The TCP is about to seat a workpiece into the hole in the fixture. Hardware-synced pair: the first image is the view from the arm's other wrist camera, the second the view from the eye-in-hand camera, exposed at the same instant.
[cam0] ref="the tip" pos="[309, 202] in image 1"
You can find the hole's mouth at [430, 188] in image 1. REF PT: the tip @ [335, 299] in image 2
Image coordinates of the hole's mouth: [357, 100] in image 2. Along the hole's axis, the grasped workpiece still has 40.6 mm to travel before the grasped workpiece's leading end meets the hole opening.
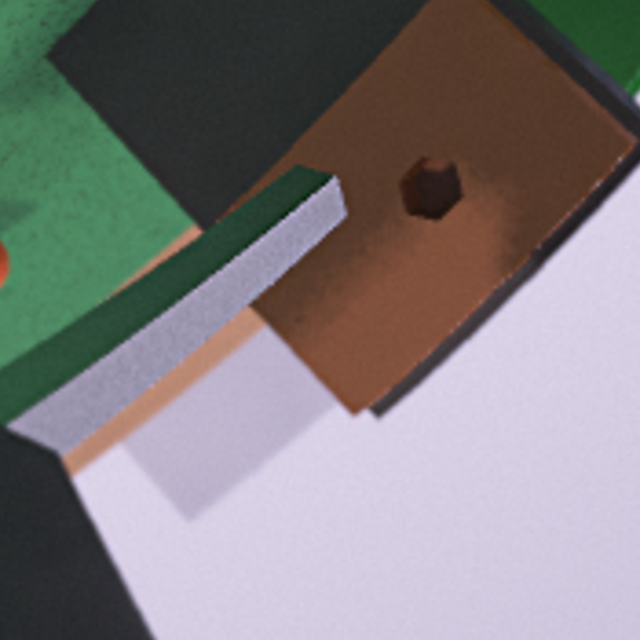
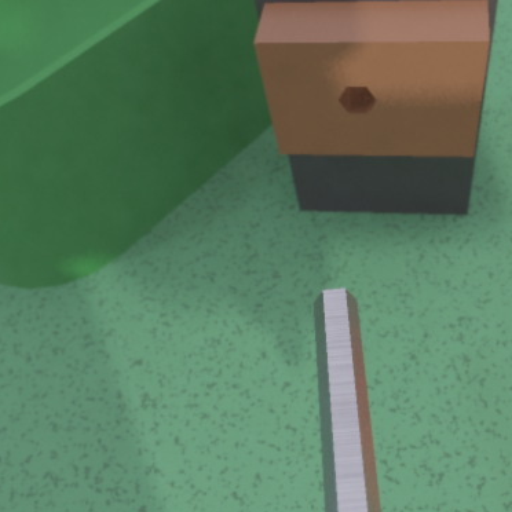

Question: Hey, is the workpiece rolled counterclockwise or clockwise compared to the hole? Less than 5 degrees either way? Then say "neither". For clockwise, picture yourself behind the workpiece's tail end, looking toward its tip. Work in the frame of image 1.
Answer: neither
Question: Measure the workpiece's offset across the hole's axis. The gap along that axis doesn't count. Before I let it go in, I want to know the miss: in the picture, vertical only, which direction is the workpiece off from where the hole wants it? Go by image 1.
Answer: Up
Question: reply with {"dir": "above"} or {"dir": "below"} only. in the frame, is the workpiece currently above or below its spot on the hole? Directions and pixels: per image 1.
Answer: {"dir": "above"}
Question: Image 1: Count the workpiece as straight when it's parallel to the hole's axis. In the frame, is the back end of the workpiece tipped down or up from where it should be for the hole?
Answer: down
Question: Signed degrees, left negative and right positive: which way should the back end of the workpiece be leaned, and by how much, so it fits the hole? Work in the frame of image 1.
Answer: +3.6°
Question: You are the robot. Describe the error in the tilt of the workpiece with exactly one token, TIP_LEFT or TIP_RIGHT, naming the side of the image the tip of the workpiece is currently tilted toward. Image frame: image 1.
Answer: TIP_RIGHT
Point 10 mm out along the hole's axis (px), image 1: [410, 195]
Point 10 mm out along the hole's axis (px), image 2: [352, 140]
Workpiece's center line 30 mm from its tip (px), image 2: [352, 501]
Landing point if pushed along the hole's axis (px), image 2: [358, 108]
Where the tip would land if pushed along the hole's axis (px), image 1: [418, 176]
